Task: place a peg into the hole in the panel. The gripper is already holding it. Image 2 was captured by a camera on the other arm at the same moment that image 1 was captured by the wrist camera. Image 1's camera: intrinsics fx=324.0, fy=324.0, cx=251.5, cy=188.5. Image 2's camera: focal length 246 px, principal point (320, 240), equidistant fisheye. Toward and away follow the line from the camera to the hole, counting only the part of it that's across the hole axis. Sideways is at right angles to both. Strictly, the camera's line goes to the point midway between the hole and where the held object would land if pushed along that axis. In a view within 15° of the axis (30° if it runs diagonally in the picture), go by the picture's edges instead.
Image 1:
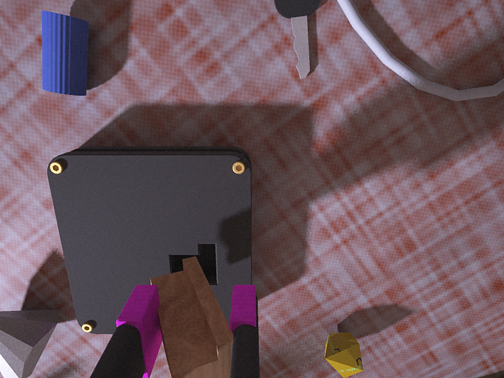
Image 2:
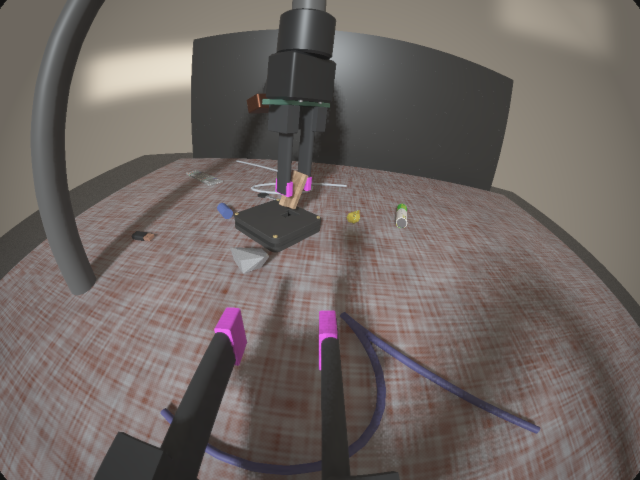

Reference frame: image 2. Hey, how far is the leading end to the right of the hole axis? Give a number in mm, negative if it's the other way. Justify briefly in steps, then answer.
Leading end at (285, 205), hole at (288, 213)
Gap along the axis ≈ 13.7 mm
Pushed straight in, it lands at (285, 214)
Its miss has a component of 3.2 px left
Scale that way ≈ 0.72 px/mm
Offset = 3.2 / 0.72 = 4.4 mm
Answer: -4.4
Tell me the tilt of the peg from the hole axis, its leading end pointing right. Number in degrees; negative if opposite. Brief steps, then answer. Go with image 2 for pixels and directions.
Leading end at (285, 205)
30 mm back along its center line: (293, 185)
If it were straight, that would be at (286, 184)
The difference has a component of 7.5 px right
At about 0.75 px/mm, that's 7.5 / 0.75 = 10.0 mm
Its tail end leans asin(10.0 / 30) = 19° that way, so its leading end points left
Answer: -19
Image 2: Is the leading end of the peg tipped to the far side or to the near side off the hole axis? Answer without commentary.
near side
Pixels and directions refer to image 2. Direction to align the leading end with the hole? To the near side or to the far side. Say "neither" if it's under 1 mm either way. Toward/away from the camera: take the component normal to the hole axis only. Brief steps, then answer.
Image 2: leading end at (285, 205), hole at (288, 213)
Image 1: leading end at (174, 280), hole at (193, 264)
Let g be the gap along the axis, d the offset away from image 2's camera, and s the offset to the right in image 2
s ≈ -4.5 mm
In image 2 it looks 10.8 mm out along the axis: 0.9 g + 0.43 d = 10.8
In image 1 it looks 8.6 mm out along the axis: 0.54 g - 0.76 d + 0.35 s = 8.6
Solving: g = 13.7 mm, d = -3.6 mm
Answer: far side
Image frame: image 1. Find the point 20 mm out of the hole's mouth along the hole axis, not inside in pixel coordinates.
(185, 290)
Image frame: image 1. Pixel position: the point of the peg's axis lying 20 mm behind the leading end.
(184, 311)
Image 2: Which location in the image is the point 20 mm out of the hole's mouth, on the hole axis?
(289, 200)
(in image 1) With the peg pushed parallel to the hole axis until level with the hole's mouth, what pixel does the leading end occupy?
(181, 263)
